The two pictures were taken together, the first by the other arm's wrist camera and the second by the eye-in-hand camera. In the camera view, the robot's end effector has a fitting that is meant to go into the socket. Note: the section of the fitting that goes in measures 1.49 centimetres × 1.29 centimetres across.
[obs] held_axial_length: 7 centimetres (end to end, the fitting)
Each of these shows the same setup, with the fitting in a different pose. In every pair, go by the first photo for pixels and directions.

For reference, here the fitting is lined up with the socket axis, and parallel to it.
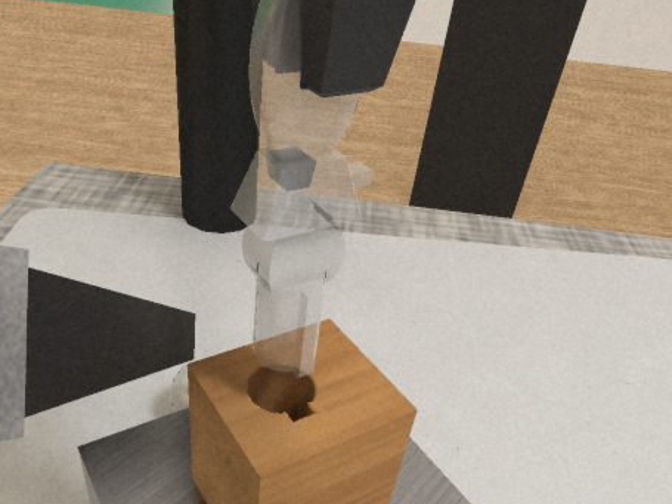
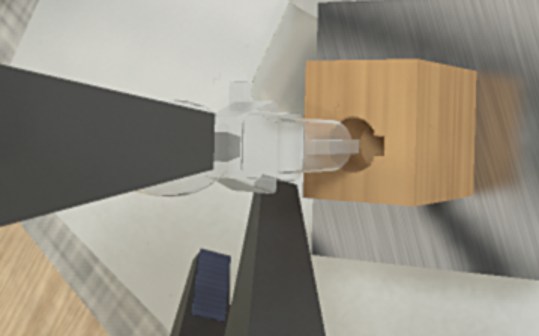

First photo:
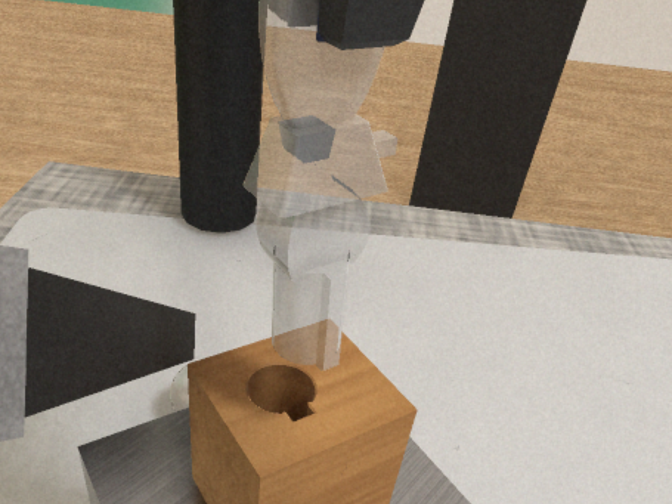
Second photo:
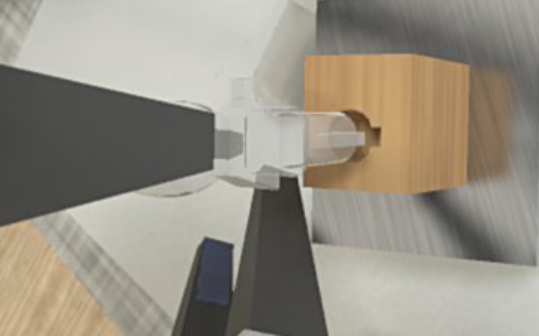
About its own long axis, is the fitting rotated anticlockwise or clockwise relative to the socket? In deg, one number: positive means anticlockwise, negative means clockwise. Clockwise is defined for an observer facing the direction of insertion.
0
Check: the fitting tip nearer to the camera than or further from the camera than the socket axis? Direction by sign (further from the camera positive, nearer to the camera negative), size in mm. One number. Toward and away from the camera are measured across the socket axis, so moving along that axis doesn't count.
-5.9
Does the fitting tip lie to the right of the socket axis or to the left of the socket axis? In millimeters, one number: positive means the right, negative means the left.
4.0
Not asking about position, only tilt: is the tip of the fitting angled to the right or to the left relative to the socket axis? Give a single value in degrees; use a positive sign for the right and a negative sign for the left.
2
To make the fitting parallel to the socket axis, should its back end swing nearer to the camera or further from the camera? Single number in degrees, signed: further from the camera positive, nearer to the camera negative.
0

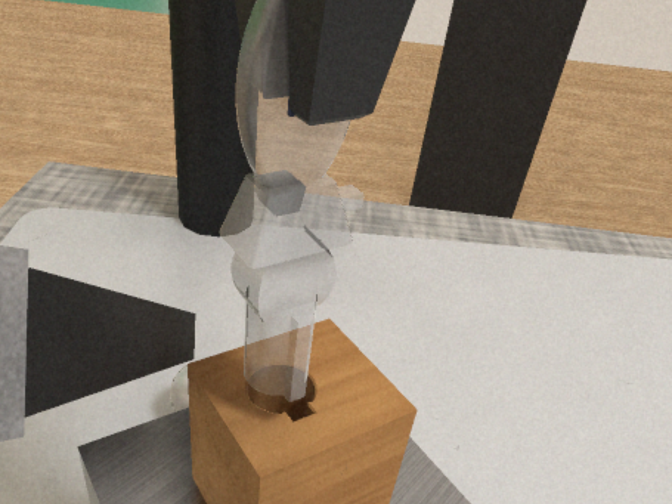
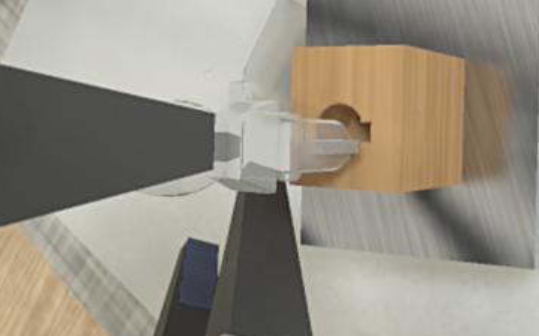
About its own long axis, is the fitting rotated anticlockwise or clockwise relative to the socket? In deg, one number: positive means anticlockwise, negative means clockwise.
0
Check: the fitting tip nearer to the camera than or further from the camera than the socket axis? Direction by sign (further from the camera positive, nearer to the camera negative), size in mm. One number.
-4.3
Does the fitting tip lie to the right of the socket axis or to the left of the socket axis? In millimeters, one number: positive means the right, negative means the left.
-1.4
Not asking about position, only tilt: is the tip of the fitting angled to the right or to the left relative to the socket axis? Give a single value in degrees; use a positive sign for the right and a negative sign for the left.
0
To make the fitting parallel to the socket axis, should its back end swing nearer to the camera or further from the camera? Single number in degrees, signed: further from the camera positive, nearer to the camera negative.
0

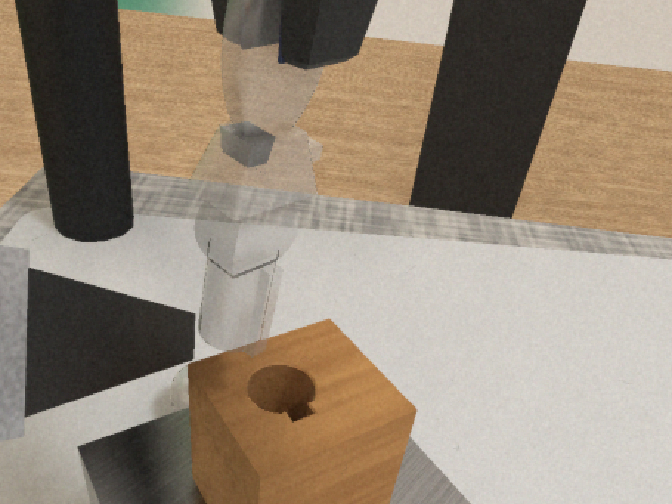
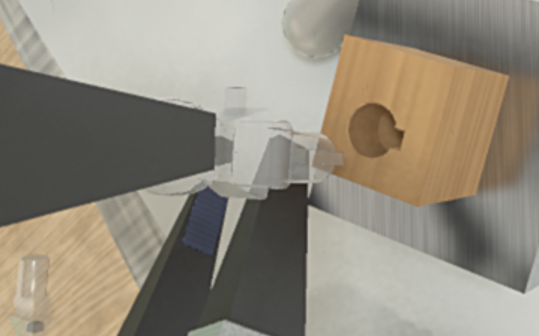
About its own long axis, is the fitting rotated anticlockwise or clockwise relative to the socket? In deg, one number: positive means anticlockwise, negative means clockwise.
15
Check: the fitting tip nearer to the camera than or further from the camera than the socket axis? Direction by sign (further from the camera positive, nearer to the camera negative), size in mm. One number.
1.0
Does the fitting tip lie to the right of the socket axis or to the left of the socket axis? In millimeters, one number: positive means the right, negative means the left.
-11.1
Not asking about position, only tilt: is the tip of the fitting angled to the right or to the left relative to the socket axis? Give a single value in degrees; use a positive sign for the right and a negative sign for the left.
-7
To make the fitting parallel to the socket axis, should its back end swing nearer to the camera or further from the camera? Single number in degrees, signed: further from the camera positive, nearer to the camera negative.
0
